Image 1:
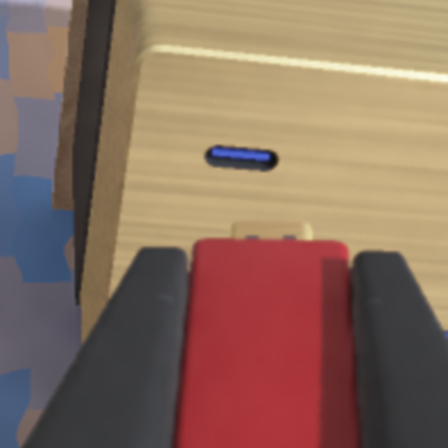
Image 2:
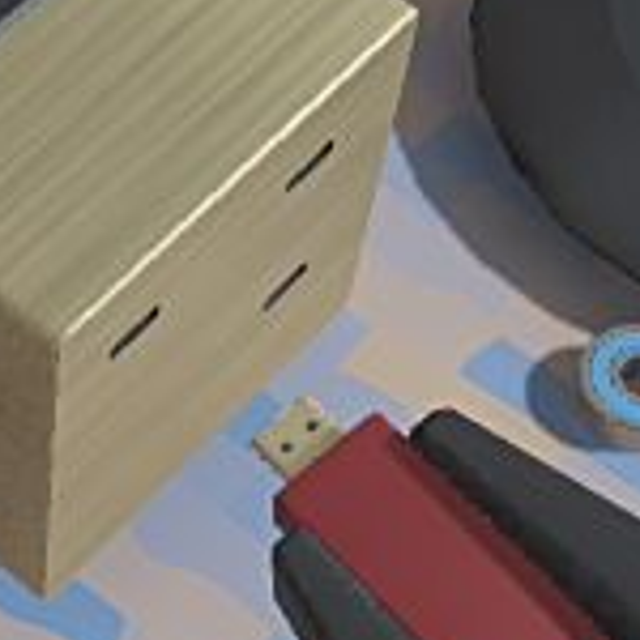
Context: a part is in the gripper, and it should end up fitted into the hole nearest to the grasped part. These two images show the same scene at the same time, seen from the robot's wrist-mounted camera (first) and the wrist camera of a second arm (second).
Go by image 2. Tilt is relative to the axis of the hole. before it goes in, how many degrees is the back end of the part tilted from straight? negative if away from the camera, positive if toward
+3°
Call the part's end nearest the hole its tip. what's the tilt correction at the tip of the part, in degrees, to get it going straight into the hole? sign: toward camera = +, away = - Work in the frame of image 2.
+3°
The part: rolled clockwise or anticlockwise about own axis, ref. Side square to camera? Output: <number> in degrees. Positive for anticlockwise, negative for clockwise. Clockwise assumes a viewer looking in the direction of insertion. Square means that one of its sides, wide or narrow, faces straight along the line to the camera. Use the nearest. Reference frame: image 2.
-16
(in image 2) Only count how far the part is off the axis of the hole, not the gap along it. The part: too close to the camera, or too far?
Too close
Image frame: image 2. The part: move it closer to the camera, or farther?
Farther
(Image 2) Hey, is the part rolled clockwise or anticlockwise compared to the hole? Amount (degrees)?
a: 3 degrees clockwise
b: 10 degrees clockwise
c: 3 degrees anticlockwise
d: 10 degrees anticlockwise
d
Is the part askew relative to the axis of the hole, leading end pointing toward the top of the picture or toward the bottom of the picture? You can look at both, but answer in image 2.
up
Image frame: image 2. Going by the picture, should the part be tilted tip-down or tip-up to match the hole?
tip-down
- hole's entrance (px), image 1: (241, 158)
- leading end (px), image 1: (270, 229)
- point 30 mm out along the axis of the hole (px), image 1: (278, 324)
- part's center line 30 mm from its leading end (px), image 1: (266, 437)
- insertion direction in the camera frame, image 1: [-0.12, -0.63, 0.77]
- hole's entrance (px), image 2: (134, 332)
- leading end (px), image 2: (277, 419)
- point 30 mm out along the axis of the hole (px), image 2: (352, 497)
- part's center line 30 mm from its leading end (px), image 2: (484, 625)
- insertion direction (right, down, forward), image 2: [-0.72, -0.57, 0.40]
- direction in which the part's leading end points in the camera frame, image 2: [-0.61, -0.66, 0.44]
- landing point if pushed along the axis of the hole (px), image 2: (136, 313)
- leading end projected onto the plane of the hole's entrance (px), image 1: (247, 130)
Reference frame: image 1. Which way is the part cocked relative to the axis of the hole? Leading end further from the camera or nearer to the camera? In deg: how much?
further, 2 degrees
